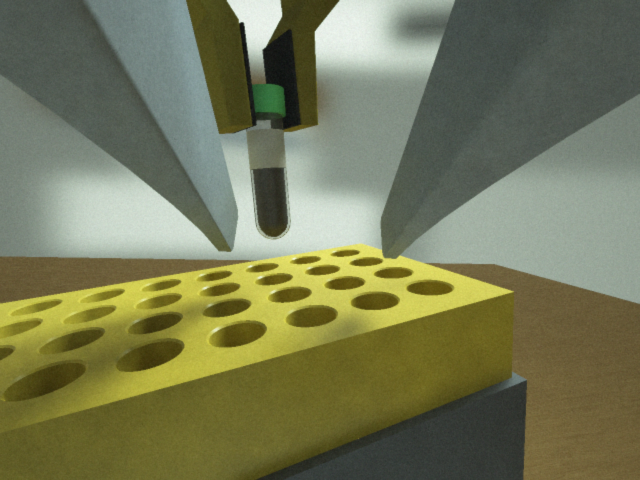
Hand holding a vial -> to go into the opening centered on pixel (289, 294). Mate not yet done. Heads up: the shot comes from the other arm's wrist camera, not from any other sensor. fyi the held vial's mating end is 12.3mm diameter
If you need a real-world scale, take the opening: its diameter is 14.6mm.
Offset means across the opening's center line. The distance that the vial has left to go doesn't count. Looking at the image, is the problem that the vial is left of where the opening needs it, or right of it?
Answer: It's left of it.
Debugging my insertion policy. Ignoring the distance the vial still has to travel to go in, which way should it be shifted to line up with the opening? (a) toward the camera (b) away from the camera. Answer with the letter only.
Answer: a
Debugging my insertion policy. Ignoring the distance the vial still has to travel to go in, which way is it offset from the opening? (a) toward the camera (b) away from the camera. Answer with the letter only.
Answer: b
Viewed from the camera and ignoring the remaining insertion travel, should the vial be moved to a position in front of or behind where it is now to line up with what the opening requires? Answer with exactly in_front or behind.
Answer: in_front
